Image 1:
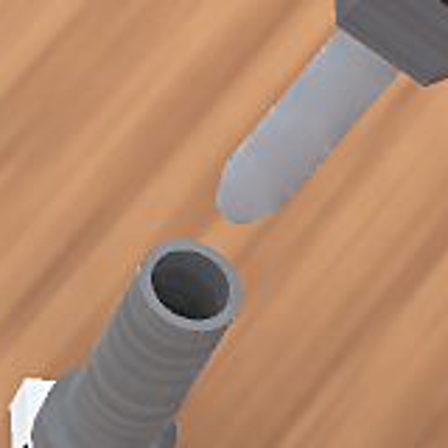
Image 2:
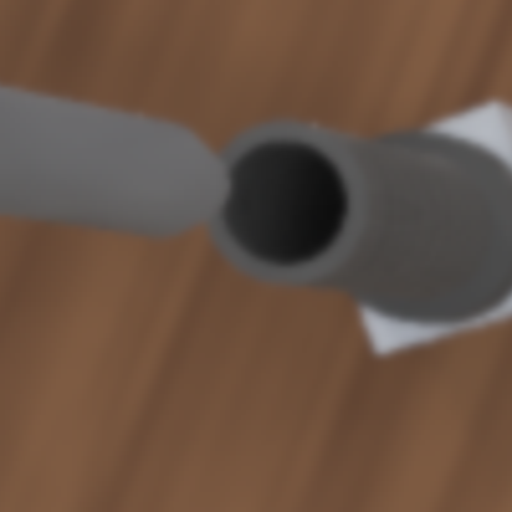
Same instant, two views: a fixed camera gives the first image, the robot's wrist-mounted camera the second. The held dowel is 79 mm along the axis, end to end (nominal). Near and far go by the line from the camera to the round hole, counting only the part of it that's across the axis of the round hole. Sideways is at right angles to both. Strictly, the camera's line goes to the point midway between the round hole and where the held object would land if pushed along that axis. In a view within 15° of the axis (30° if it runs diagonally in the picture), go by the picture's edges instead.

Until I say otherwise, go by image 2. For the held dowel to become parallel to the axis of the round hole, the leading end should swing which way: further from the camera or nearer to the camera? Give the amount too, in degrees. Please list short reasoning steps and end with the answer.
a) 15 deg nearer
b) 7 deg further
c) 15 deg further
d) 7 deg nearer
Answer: If it were straight, the held dowel would be seen about 22° from end-on
It's seen about 29° from end-on
Its tail end leans 29 - 22 = 7° further from the camera, so its leading end points nearer to the camera
Answer: b

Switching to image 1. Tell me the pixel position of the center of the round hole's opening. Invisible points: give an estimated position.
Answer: (190, 285)

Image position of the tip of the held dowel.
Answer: (237, 204)

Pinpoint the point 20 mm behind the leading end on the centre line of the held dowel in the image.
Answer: (316, 112)

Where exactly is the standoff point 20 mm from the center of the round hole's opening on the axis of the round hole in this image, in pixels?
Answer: (248, 185)

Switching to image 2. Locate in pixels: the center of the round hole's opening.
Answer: (283, 202)

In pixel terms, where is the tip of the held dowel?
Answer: (194, 185)

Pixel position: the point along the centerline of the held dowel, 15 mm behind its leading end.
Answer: (75, 164)

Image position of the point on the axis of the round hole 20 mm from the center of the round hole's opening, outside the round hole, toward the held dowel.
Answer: (173, 182)

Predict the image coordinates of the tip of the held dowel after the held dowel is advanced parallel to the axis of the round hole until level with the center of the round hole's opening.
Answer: (283, 201)

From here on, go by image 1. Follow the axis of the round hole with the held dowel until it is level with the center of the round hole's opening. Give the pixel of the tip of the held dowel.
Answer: (190, 285)
